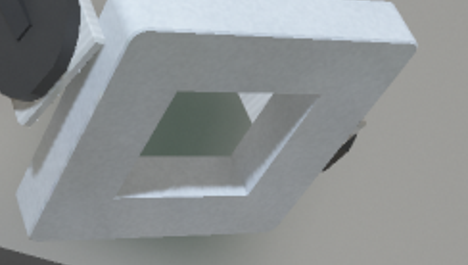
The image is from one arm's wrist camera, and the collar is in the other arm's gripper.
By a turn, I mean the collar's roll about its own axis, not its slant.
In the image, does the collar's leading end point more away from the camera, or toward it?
toward

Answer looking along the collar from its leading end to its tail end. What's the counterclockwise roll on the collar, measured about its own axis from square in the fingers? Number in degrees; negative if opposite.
17

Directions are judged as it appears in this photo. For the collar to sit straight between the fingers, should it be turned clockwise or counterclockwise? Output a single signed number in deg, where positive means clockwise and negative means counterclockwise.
17

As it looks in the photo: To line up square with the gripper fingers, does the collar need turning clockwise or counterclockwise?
clockwise
